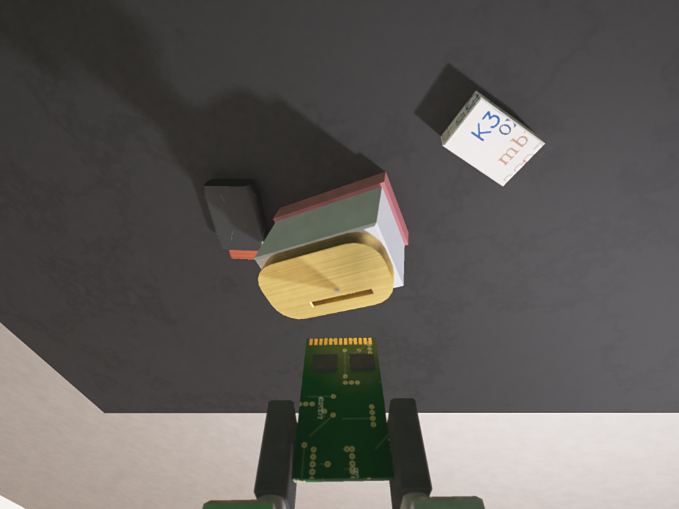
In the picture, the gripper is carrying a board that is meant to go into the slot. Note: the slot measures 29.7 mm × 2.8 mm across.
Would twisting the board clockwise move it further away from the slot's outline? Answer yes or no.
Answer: Yes

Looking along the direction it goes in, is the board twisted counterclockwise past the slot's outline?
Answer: No.

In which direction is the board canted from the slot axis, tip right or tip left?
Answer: left

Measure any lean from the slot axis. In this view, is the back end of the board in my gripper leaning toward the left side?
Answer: No

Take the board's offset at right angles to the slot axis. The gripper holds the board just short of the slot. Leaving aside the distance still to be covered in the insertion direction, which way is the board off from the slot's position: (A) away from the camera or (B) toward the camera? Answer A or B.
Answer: A

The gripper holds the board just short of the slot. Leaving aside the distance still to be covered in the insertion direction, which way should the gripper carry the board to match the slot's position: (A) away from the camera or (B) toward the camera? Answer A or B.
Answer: B

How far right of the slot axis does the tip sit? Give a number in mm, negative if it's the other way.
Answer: 3.7

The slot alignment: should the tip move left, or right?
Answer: left

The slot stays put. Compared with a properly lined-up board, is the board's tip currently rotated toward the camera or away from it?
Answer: The tip is rotated 8° away from the camera.

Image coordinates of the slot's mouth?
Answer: (341, 298)

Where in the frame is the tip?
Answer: (341, 339)

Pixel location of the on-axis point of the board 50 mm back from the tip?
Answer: (342, 461)

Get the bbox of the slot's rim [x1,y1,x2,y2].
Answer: [310, 289, 373, 306]

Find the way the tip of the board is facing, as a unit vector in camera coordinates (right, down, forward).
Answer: [-0.01, -0.51, 0.86]

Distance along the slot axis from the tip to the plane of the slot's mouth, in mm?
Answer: 17.6 mm

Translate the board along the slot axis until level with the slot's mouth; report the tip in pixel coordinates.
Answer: (347, 308)

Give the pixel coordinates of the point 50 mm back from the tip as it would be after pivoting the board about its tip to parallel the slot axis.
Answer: (314, 468)

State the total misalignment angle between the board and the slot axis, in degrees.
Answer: 11°
